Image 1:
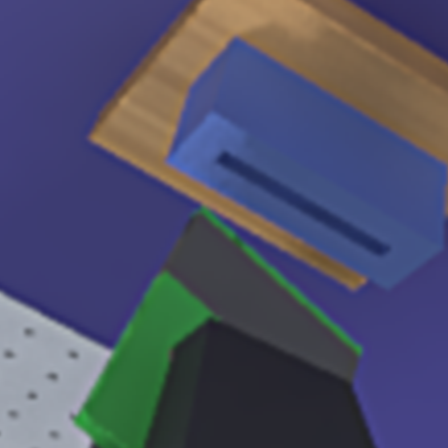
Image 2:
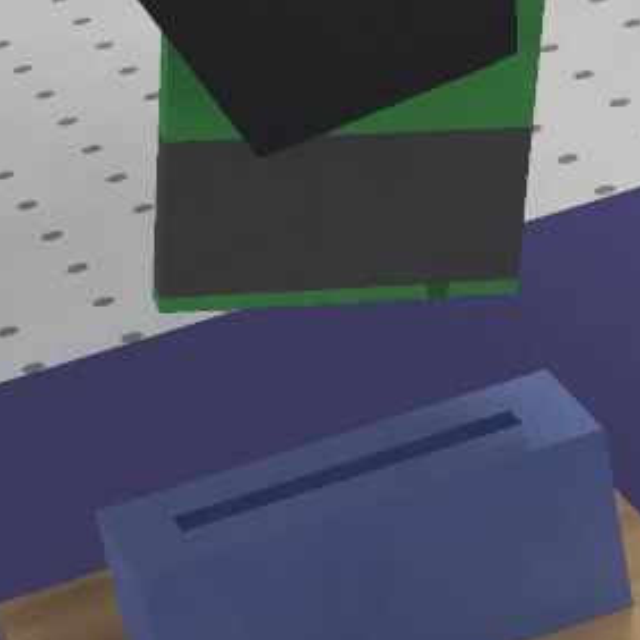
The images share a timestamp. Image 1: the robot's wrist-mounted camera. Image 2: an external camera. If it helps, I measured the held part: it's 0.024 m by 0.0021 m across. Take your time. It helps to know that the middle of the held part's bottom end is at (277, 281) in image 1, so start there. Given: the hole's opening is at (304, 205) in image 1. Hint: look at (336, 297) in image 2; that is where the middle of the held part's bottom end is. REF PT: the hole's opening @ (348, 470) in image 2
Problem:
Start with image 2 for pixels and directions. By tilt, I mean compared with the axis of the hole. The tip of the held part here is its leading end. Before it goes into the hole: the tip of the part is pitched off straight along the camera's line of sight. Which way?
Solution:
Away from the lens
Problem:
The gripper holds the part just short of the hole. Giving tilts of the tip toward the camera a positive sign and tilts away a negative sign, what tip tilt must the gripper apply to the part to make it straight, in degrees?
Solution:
+4.5°
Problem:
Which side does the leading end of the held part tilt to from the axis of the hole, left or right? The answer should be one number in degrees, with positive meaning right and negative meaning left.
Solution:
-13.7
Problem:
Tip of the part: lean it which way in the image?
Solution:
Right
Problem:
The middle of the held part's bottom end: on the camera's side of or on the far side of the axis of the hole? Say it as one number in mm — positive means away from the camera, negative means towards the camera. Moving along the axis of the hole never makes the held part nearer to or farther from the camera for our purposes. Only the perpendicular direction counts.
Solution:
0.3
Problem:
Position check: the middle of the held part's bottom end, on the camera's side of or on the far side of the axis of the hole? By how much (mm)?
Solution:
far side, 0.3 mm
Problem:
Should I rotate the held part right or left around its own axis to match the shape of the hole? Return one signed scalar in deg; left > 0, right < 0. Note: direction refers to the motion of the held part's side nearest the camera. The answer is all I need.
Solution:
-4.8
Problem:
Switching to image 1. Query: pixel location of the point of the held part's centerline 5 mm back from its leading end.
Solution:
(265, 310)
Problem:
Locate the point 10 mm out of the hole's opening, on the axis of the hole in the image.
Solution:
(292, 271)
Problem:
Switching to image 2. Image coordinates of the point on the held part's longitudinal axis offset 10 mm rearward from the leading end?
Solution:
(345, 157)
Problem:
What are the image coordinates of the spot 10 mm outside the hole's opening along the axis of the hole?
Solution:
(320, 335)
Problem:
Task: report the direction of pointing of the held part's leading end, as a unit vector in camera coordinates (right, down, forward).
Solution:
[-0.09, 0.82, 0.57]
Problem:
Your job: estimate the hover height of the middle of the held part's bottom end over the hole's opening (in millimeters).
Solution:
12.3 mm
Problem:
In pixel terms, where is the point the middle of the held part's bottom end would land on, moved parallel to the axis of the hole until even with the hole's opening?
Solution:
(370, 463)
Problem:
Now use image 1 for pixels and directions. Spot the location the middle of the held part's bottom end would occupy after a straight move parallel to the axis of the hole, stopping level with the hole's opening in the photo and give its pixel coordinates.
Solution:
(293, 198)
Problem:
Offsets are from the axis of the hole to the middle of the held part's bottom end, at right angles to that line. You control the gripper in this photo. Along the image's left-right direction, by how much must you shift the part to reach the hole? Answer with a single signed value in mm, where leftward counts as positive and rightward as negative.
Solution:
-1.4 mm
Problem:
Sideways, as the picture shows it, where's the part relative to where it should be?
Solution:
Too far left
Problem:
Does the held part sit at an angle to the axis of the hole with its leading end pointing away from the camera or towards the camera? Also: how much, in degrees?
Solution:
away, 12.3°
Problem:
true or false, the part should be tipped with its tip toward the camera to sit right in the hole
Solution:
true
